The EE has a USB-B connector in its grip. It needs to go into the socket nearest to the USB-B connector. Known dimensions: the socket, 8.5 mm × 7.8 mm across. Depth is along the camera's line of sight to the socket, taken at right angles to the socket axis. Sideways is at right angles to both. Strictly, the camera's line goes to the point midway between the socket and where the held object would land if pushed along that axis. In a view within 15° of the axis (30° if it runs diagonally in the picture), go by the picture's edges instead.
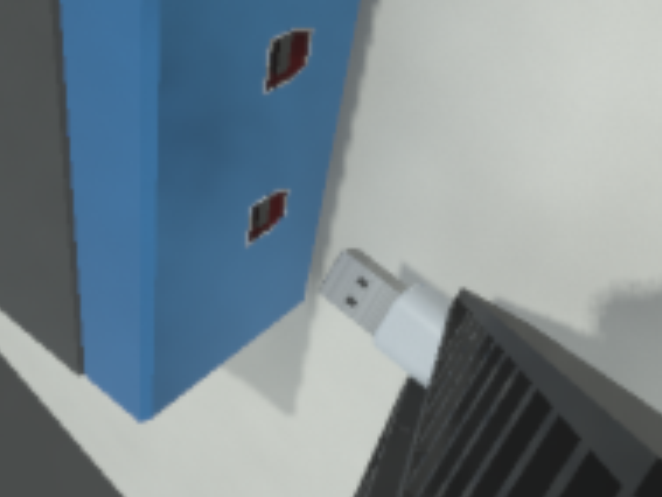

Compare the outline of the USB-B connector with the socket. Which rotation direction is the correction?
Counterclockwise
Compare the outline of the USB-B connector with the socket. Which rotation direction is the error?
Clockwise
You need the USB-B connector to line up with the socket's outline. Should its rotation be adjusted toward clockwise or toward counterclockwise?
It should be adjusted toward counterclockwise.
